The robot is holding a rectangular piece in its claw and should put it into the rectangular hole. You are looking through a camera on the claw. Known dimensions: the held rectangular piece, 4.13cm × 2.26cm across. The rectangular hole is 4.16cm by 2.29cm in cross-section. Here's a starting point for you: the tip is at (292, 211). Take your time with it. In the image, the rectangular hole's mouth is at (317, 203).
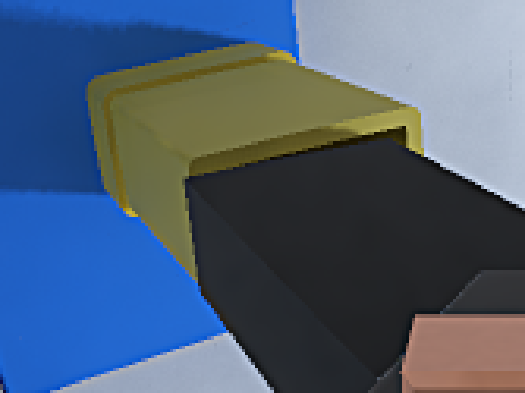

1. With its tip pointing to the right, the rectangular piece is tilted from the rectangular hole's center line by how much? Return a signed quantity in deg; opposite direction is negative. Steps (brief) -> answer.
Tip at (292, 211)
30 mm back along its center line: (351, 259)
If it were straight, that would be at (358, 258)
The difference has a component of 7.6 px to the left
At about 5.53 px/mm, that's 7.6 / 5.53 = 1.4 mm
Its back end leans asin(1.4 / 30) = 3° that way, so its tip points to the right
Final answer: 3

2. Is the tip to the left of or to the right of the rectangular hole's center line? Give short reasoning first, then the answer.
Tip at (292, 211), rectangular hole at (317, 203)
Gap along the axis ≈ 1.0 mm
Pushed straight in, it lands at (290, 209)
Its miss has a component of 27.4 px to the left
Scale that way ≈ 4.83 px/mm
Offset = 27.4 / 4.83 = 5.7 mm
Final answer: left

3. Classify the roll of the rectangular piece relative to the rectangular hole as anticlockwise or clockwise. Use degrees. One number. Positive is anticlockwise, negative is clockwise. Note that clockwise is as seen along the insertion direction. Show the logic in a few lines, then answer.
Across its tip, its midline runs from (195, 232) to (384, 192)
Matched to the rectangular hole, that would run from (196, 236) to (383, 188)
So it's rolled about 2° clockwise
Final answer: -2

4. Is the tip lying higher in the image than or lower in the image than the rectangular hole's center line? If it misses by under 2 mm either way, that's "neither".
neither

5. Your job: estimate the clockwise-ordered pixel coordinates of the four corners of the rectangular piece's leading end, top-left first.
(189, 181), (381, 143), (387, 239), (203, 282)

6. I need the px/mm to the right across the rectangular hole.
4.8
